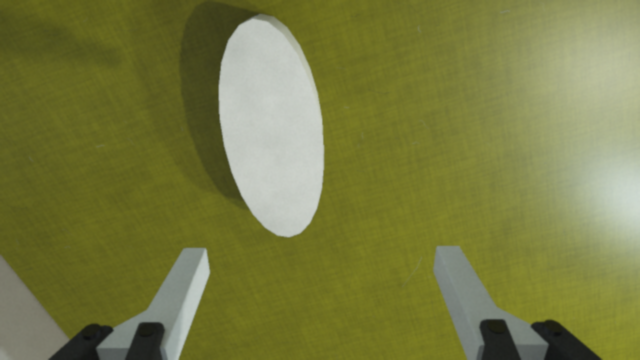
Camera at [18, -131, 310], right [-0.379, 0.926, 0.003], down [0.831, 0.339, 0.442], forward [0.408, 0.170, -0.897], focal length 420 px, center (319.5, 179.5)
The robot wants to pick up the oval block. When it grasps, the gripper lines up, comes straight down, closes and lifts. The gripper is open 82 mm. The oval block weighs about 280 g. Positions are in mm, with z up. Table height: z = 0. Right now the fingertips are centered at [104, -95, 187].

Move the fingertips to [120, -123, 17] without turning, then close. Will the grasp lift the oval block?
Yes
